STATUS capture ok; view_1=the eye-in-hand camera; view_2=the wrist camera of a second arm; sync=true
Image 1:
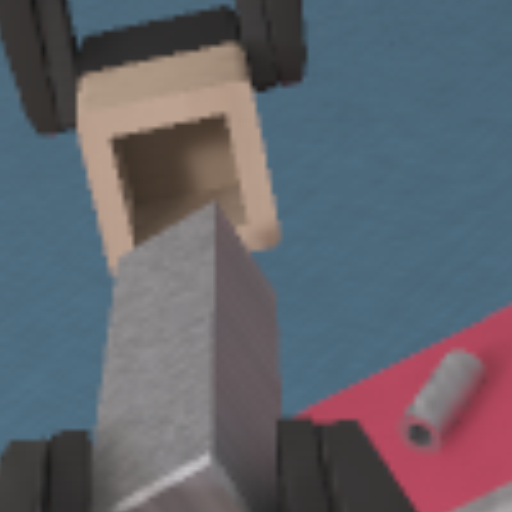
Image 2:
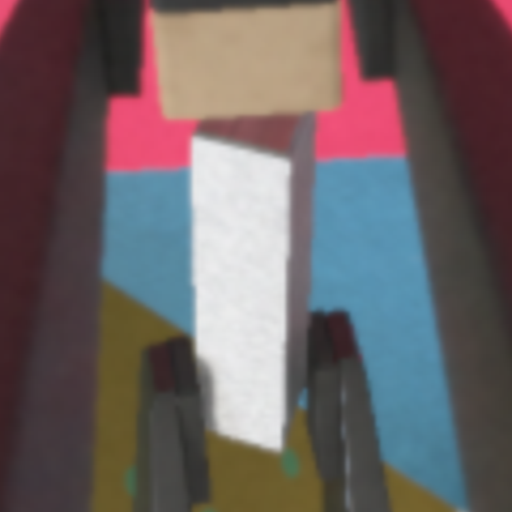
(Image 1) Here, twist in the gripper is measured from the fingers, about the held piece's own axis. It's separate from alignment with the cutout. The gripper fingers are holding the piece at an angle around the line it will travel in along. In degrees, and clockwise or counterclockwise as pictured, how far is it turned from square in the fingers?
29.0 degrees, counterclockwise
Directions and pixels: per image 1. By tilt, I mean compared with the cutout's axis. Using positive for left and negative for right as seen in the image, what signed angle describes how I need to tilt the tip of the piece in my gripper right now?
2.7°
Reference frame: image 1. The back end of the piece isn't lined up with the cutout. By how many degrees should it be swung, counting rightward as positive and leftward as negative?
+2.7°
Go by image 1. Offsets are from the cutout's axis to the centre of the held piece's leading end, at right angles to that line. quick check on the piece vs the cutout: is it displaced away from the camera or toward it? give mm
away from the camera, 4 mm
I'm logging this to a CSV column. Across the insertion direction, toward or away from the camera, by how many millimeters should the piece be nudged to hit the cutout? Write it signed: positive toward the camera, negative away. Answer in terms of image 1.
4
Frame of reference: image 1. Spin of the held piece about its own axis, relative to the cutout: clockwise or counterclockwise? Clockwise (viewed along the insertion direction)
counterclockwise
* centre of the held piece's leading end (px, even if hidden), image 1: [197, 273]
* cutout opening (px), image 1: [179, 181]
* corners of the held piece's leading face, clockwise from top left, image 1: [126, 258], [213, 206], [267, 289], [181, 339]
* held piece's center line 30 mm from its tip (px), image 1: [190, 443]
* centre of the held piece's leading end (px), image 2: [255, 108]
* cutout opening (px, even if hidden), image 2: [248, 49]
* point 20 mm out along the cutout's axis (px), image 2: [259, 209]
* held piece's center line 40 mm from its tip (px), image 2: [253, 382]
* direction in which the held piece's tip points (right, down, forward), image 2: [-0.01, -0.76, -0.65]
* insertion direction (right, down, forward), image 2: [-0.06, -0.75, -0.65]
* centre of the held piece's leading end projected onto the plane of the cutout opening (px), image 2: [249, 15]
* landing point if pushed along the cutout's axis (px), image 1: [192, 224]
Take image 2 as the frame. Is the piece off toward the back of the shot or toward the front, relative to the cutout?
Toward the back
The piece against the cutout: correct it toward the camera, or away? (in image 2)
toward the camera
